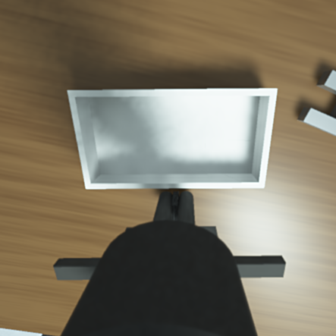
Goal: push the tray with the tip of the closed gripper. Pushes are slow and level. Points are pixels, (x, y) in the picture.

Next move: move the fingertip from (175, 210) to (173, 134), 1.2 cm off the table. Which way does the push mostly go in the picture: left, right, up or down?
up

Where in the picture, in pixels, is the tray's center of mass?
(174, 138)

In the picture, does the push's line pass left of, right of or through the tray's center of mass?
Through it

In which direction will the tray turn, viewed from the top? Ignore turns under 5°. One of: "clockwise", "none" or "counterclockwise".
none
